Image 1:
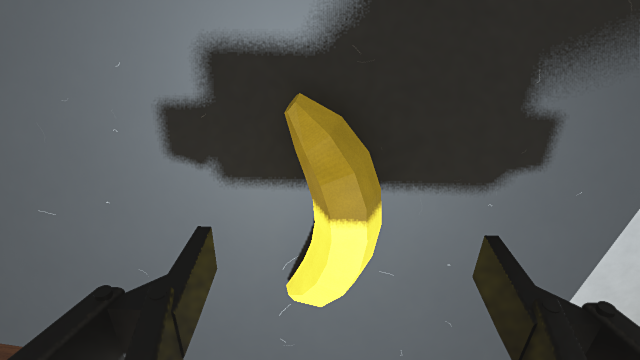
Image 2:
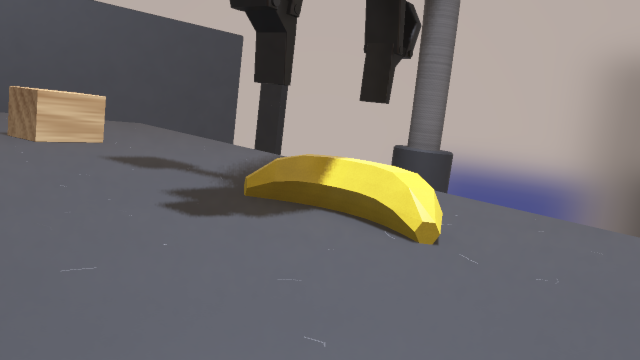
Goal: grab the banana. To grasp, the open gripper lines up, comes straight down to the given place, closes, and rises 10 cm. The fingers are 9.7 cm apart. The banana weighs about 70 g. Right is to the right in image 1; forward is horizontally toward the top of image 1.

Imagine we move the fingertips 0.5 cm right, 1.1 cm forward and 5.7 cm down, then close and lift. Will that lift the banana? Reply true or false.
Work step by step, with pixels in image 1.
Open fingertips: [251, 153] and [452, 159]
Their height above the table: 0.8 cm
Way in: clear.
The fingers overlap it by 2.1 cm from their tips.
Width at the pads: 3.7 cm
Once gripped, the pads press on it head-on.
Weight: about 70 g
Center of mass: [335, 221], 3.4 cm horizontally from the middle of where it's gripped
The pads can hold that.
Answer: true
